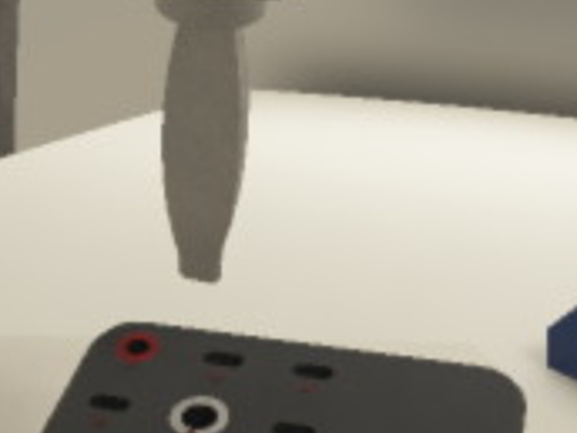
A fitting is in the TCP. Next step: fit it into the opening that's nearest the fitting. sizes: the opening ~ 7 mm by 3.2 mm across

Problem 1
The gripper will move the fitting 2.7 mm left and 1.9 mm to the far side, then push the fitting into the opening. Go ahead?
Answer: Not yet. That move goes the wrong way. Tilt the fitting's back end 5 degrees left and 10 degrees to the far side, pivoting on its tip. Shift the fitting 2.7 mm right and 1.9 mm to the far side. Then slide it straight in.

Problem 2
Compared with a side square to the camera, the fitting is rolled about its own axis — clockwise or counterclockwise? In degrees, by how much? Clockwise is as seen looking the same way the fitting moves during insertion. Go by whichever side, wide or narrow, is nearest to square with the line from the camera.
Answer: Unclear from this view: probably between 31 degrees clockwise and 1 degree clockwise. A closer look or another angle would help.

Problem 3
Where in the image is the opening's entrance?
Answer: (223, 359)

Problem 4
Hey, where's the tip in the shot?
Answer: (199, 274)

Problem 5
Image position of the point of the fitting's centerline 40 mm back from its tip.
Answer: (207, 61)

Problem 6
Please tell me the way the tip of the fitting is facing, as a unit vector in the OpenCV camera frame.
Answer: [-0.03, 0.66, 0.75]

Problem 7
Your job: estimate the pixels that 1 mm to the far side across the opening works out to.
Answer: 3.9

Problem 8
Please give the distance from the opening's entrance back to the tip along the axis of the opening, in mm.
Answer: 19.1 mm

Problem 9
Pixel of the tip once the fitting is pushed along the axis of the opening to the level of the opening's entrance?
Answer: (208, 367)
